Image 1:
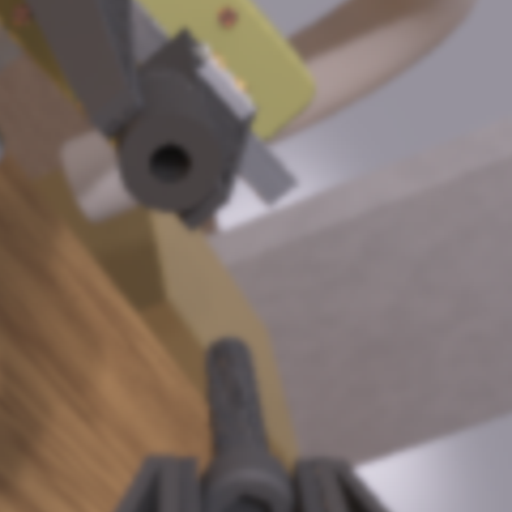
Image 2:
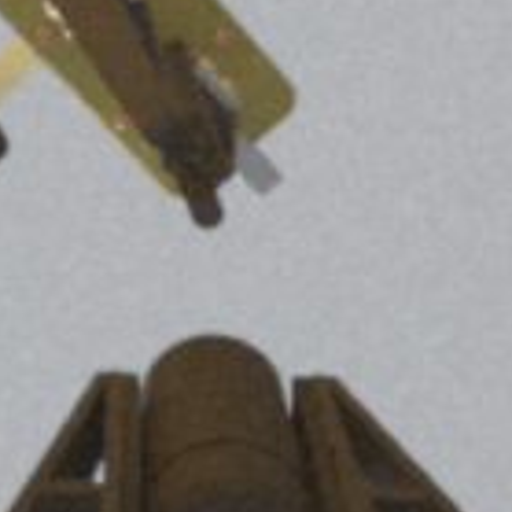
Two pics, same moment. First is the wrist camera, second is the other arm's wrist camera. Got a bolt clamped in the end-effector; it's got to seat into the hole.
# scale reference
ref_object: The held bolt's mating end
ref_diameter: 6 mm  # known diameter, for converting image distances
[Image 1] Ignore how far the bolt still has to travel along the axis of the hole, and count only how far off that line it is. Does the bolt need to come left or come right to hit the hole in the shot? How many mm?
Left, 1.0 mm
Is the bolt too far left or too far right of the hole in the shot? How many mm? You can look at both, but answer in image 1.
Right, 1.0 mm
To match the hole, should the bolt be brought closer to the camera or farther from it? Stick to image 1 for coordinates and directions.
Closer
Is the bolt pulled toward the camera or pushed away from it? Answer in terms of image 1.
pushed
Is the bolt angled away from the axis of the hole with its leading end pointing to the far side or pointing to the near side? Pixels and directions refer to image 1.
far side
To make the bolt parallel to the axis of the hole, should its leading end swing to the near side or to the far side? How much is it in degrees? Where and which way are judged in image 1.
near side, 4.6 degrees
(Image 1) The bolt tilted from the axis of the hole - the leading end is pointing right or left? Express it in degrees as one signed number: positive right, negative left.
3.4
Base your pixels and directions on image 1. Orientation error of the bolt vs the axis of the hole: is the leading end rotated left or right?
right
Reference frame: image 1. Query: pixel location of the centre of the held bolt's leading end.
(228, 358)
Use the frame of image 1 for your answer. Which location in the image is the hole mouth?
(170, 163)
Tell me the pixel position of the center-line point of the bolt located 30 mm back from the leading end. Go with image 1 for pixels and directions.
(244, 486)
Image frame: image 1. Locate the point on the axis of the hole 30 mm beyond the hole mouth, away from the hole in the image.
(188, 234)
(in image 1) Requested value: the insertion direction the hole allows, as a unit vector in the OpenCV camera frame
[-0.06, -0.22, 0.97]
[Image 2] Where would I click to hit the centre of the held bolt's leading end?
(208, 214)
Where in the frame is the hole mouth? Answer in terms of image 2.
(212, 401)
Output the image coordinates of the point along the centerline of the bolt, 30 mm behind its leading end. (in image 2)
(184, 158)
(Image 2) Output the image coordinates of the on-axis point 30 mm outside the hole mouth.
(199, 295)
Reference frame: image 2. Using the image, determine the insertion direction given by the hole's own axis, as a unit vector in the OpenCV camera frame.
[-0.03, 0.18, -0.98]
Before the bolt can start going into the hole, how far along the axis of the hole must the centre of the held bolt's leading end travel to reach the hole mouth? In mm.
61.9 mm
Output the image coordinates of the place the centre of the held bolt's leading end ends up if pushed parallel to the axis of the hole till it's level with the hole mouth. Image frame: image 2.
(239, 398)
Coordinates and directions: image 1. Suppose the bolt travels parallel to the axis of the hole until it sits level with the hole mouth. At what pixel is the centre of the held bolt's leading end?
(180, 179)
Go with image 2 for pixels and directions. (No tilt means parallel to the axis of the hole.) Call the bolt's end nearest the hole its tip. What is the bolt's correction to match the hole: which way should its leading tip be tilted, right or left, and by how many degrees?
Left, 5.4 degrees
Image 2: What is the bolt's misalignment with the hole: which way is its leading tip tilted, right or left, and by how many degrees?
Right, 5.4 degrees
